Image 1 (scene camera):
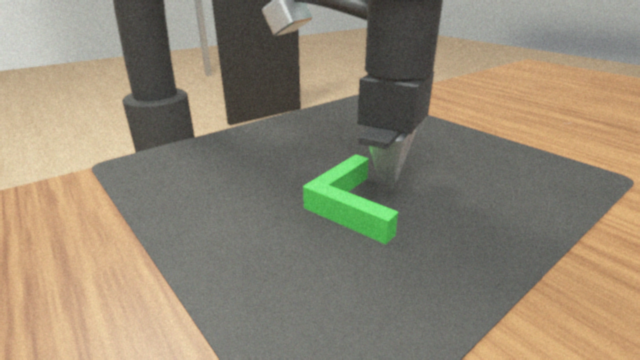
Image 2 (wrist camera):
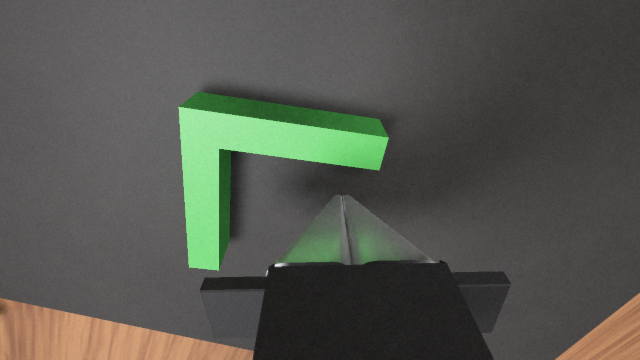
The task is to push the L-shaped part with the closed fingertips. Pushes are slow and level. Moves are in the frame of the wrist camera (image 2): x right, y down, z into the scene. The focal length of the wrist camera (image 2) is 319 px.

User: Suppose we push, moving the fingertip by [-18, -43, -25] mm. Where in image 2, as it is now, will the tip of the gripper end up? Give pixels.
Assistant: [302, 105]

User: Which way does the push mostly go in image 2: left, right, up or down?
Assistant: up

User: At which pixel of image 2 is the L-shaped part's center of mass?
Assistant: [249, 164]

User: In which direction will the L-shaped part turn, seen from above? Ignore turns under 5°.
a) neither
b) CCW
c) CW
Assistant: b
